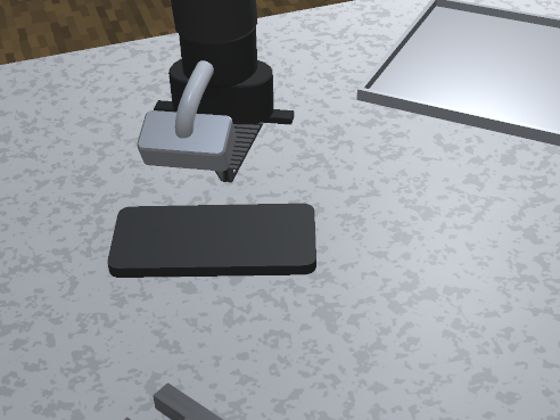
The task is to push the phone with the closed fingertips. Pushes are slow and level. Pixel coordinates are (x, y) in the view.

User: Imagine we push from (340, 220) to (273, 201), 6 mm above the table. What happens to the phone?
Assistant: It slides, and turns counterclockwise by about 20° (seen from above).
